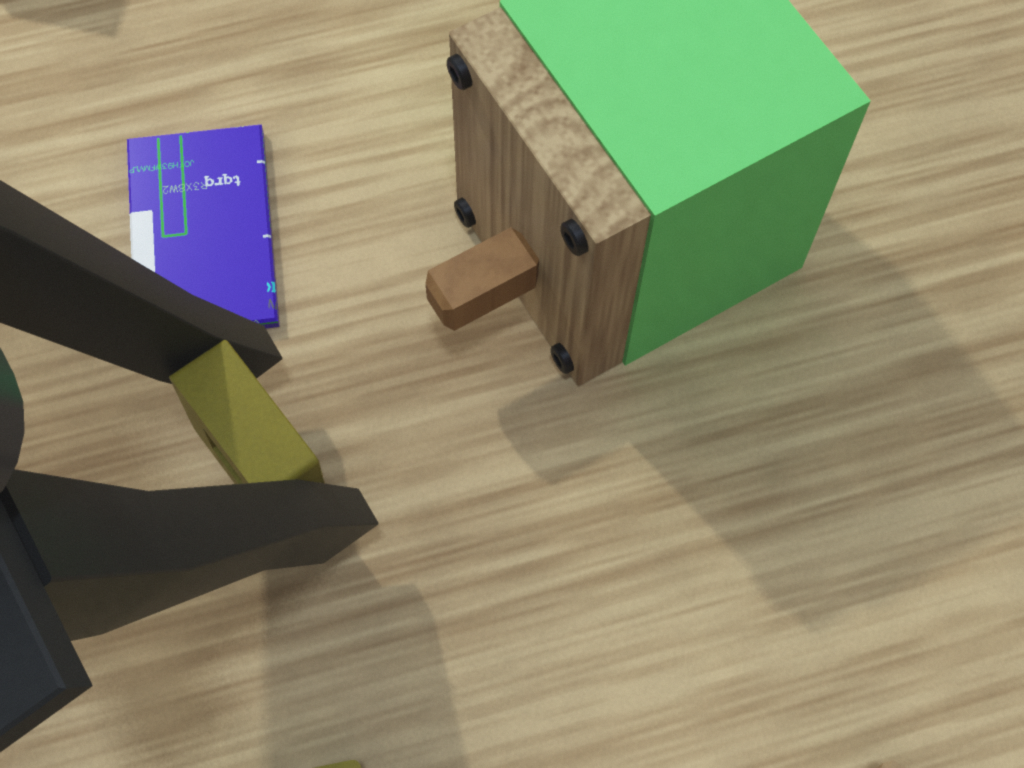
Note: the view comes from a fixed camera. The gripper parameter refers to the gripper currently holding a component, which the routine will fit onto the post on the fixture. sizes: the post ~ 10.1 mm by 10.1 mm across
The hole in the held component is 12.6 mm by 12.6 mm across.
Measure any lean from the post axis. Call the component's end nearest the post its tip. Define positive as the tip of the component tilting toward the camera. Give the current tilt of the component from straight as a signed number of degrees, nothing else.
-3

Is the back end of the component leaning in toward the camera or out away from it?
toward

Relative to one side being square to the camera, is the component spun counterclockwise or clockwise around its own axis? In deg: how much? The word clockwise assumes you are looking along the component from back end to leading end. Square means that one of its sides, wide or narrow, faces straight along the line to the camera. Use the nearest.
Counterclockwise, 19 degrees

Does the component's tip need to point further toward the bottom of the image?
Yes

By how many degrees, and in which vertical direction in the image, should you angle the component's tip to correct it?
7° down

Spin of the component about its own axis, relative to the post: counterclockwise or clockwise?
Clockwise
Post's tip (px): [434, 304]
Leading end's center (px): [280, 425]
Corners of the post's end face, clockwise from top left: [425, 283], [442, 310], [443, 325], [426, 299]
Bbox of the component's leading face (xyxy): [224, 336, 331, 507]
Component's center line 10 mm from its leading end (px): [237, 454]
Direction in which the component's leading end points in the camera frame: [0.79, -0.56, 0.25]
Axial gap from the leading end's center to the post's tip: 38.8 mm
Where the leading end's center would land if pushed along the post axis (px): [451, 333]
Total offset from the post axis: 7.0 mm
